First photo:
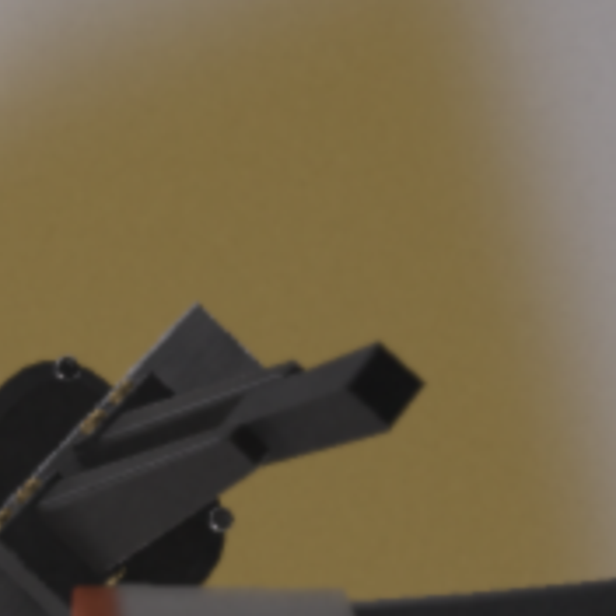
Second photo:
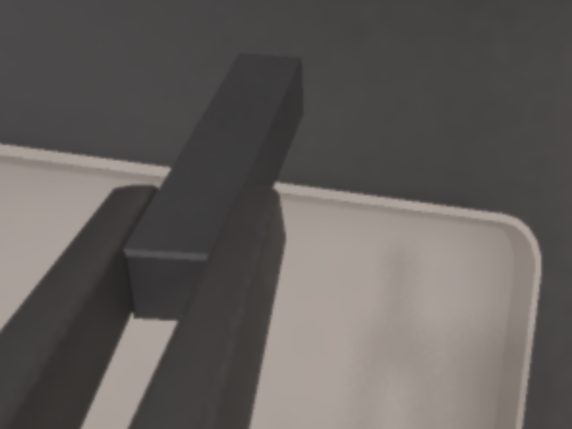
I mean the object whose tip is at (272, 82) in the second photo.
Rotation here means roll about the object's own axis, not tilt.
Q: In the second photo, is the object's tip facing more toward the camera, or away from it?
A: Away

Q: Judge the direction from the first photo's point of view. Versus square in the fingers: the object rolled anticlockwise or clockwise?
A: Anticlockwise

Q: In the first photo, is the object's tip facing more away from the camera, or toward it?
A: Toward

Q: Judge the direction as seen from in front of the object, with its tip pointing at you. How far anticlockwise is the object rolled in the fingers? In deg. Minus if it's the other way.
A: +4
